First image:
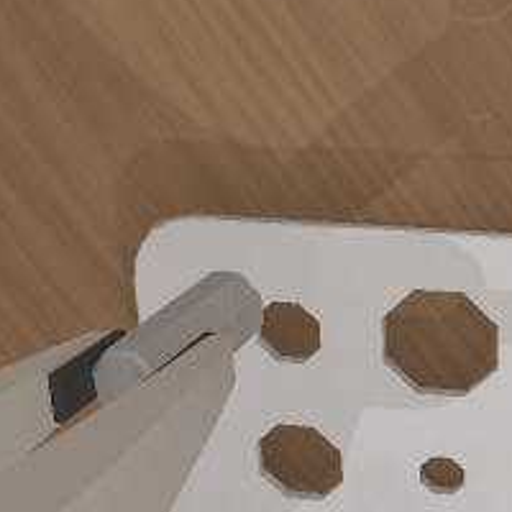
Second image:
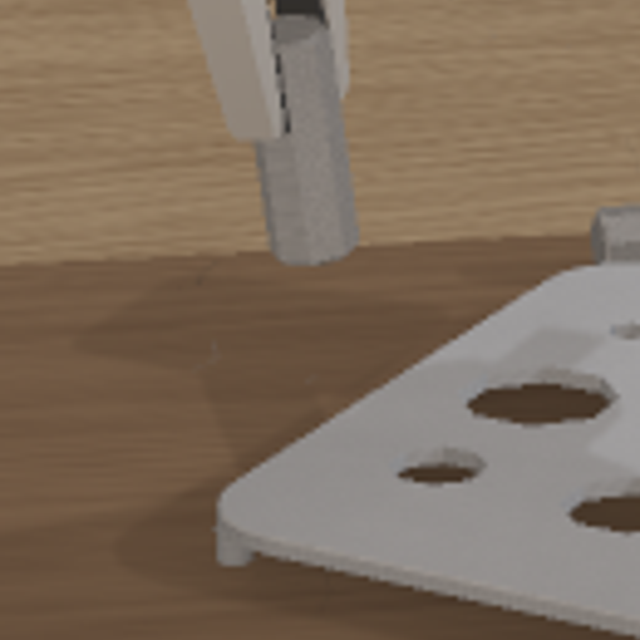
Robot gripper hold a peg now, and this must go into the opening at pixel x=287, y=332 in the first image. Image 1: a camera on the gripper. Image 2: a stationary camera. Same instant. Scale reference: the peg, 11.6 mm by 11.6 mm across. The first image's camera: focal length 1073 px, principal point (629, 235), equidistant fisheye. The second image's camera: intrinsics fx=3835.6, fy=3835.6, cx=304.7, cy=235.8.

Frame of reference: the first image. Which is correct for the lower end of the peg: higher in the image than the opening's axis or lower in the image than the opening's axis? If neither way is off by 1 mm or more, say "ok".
higher
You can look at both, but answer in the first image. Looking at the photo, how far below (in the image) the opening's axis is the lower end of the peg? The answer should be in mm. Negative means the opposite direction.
-18.9
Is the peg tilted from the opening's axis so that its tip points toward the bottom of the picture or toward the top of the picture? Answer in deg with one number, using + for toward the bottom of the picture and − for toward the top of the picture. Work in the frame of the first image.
+3
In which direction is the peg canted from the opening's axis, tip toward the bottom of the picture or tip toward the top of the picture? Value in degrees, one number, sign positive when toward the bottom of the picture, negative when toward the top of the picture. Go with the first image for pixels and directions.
+3
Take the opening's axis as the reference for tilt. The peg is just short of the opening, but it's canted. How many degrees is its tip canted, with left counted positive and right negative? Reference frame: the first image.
-8°
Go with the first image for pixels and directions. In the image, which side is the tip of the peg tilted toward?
Right
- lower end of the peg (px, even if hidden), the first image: (232, 304)
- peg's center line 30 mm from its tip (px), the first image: (135, 383)
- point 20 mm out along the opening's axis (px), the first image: (256, 383)
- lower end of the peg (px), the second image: (315, 249)
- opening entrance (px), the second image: (437, 465)
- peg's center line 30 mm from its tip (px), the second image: (286, 48)
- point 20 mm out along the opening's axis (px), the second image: (435, 328)
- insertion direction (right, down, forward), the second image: [0.02, 0.95, 0.33]
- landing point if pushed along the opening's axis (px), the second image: (320, 440)
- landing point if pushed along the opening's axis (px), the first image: (283, 240)
